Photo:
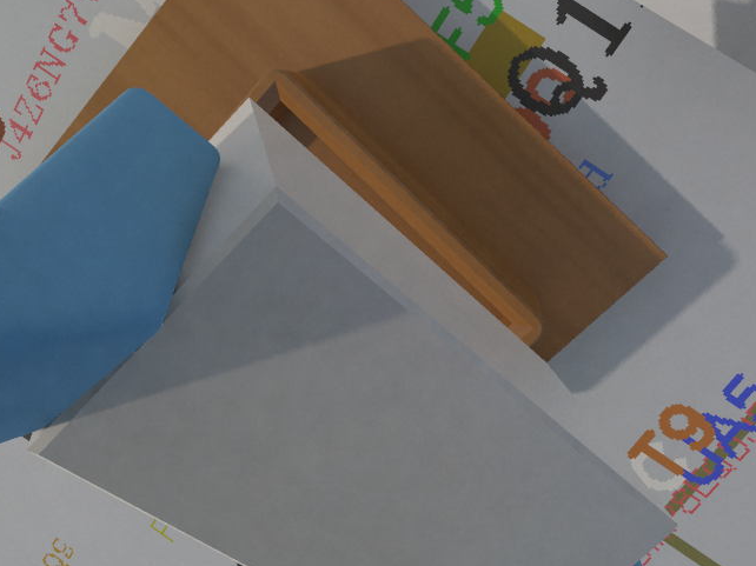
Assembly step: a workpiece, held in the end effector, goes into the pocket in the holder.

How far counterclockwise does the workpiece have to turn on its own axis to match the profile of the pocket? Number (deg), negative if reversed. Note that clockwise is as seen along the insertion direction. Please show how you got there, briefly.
Across its leading end, its midline runs from (269, 391) to (411, 248)
Matched to the pocket, that would run from (272, 392) to (409, 246)
So it's rolled about 2° clockwise
=> 2
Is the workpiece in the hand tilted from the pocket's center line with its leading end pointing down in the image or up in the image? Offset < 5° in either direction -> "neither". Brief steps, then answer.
Leading end at (339, 321)
20 mm back along its center line: (386, 453)
If it were straight, that would be at (281, 406)
The difference has a component of 50.9 px down in the image
At about 12.69 px/mm, that's 50.9 / 12.69 = 4.0 mm
Its back end leans asin(4.0 / 20) = 12° that way, so its leading end points up in the image
=> Up
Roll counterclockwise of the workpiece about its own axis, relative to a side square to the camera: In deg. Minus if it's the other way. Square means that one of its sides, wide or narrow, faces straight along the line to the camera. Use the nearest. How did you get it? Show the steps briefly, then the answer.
Across its leading end, its midline runs from (269, 391) to (411, 248)
Square to the camera, that would run from (240, 357) to (435, 285)
So it's rolled about 28° counterclockwise
=> 28
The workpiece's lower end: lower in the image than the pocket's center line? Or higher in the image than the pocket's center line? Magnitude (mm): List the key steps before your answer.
Leading end at (339, 321), pocket at (335, 275)
Gap along the axis ≈ 32.9 mm
Pushed straight in, it lands at (386, 251)
Its miss has a component of 25.6 px up in the image
Scale that way ≈ 6.67 px/mm
Offset = 25.6 / 6.67 = 3.8 mm
=> Higher, 3.8 mm
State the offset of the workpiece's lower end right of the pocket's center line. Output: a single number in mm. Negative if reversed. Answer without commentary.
7.6
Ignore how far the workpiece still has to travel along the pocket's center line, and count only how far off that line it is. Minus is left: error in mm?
7.6 mm
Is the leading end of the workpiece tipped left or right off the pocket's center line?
Left
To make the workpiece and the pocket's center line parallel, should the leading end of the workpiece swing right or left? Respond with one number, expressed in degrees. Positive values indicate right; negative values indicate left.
22
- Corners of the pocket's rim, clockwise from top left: (276, 100), (512, 327), (391, 438), (169, 225)
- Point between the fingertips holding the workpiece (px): (362, 360)
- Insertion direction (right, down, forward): [0.18, -0.19, 0.97]
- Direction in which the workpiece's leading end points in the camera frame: [-0.21, -0.38, 0.90]
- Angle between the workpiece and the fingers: 17°
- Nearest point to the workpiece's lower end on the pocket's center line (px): (267, 353)
